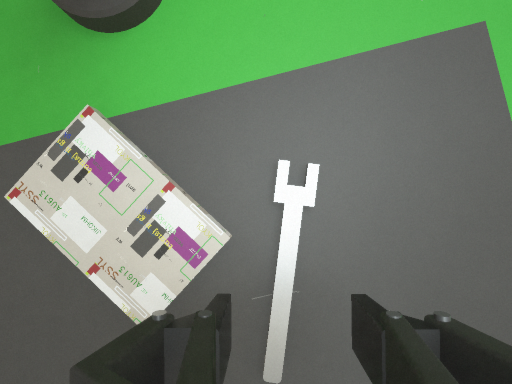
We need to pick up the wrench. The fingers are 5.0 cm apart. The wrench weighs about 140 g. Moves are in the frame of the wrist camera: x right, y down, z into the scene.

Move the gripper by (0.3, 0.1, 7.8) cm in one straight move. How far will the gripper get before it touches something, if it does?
All the way

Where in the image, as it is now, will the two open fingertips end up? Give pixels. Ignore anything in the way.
(245, 270) and (317, 270)

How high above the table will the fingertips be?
1.1 cm
